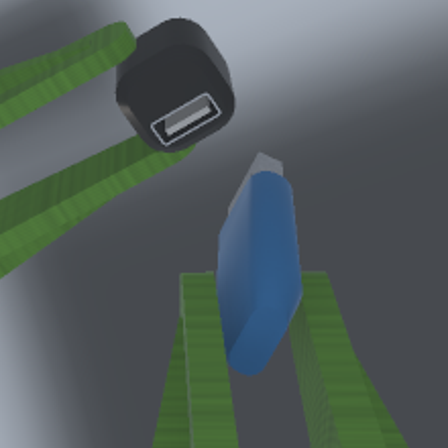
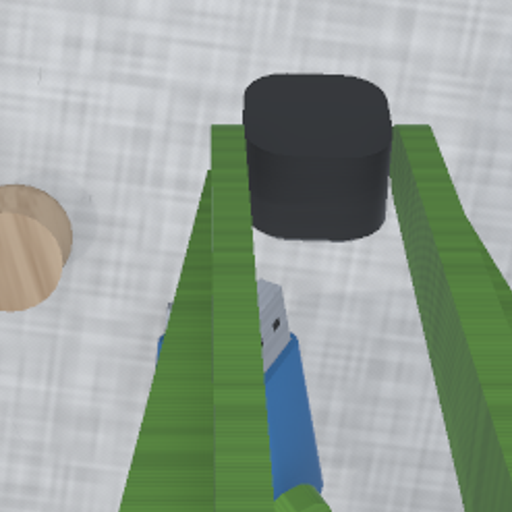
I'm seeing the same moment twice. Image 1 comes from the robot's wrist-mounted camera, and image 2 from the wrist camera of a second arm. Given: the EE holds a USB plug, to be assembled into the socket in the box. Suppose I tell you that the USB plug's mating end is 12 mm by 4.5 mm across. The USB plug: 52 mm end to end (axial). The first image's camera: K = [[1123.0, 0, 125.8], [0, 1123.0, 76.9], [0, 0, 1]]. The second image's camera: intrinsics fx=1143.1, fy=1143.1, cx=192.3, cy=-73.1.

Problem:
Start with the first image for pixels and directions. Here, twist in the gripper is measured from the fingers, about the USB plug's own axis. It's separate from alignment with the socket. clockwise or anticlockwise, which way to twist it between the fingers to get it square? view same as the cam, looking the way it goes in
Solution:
anticlockwise
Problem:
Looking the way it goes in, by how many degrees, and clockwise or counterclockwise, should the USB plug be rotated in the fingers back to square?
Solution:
It should be rotated 25° counterclockwise back to square.
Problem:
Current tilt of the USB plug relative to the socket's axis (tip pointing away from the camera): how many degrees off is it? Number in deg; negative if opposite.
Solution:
9
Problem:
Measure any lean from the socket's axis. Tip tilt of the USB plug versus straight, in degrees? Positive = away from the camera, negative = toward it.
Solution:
+9°
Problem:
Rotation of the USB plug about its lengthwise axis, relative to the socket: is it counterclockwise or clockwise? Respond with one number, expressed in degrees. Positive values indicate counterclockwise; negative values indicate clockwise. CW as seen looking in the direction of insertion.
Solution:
32
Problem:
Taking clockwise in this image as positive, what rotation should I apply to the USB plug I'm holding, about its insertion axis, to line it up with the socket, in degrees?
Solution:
+32°
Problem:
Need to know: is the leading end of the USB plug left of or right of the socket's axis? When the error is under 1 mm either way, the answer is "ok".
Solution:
Right
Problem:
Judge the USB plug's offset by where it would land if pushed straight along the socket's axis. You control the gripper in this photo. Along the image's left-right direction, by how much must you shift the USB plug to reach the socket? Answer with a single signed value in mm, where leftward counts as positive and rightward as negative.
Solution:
+10.4 mm
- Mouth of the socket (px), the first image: (185, 119)
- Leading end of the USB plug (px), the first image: (254, 186)
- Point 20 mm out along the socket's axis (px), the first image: (191, 169)
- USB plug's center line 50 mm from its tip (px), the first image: (257, 332)
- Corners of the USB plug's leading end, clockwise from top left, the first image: (258, 150), (282, 162), (250, 220), (227, 209)
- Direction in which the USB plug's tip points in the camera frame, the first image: [0.10, -0.28, 0.95]
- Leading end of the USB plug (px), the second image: (251, 304)
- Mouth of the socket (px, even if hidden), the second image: (286, 204)
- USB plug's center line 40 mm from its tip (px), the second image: (285, 477)
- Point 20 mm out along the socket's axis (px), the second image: (281, 309)
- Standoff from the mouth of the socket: 28.1 mm
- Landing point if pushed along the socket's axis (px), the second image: (255, 164)
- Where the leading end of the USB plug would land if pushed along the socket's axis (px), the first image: (239, 113)
